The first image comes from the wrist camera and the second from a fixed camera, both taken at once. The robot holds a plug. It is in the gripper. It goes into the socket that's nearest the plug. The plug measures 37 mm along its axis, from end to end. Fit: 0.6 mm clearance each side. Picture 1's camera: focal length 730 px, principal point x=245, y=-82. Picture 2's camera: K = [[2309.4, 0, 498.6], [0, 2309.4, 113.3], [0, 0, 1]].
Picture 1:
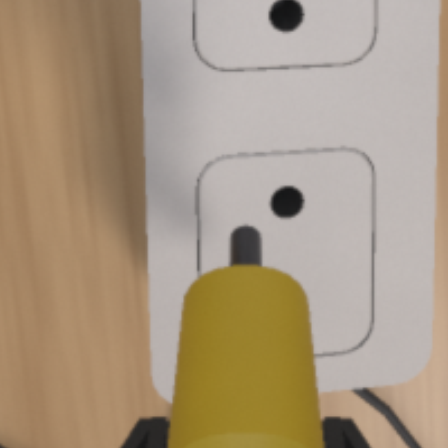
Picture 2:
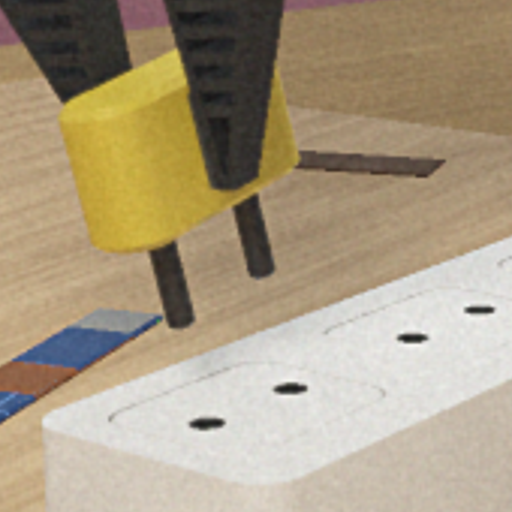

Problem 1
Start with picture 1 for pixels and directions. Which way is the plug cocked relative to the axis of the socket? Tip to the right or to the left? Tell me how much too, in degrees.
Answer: Right, 9 degrees
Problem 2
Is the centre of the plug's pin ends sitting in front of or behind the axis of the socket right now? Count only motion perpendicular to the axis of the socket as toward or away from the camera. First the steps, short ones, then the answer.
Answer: Picture 1: tip at x=245, y=291, socket at x=287, y=257
Picture 2: tip at x=223, y=299, socket at x=249, y=405
Let g be the gap along the axis, d the offset away from picture 1's camera, and s the offset to the right in picture 1
s ≈ -7.4 mm
In picture 1 it looks 2.4 mm out along the axis: 0.55 g + 0.84 d + 0.04 s = 2.4
In picture 2 it looks 16.2 mm out along the axis: 0.94 g - 0.29 d - 0.16 s = 16.2
Solving: g = 14.1 mm, d = -6.0 mm
Answer: In front
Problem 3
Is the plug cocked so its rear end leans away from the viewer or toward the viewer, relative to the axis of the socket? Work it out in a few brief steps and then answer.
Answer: If it were straight, the plug would be seen about 35° from end-on
It's seen about 44° from end-on
Its rear end leans 44 - 35 = 9° away from the viewer, so its tip points toward the viewer
Answer: Away
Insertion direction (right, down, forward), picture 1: [-0.12, -0.12, 0.99]
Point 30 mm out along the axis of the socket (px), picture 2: x=245, y=212
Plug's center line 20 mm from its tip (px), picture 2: x=192, y=177
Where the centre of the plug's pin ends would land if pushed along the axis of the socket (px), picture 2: x=225, y=387
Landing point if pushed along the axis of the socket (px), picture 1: x=234, y=237
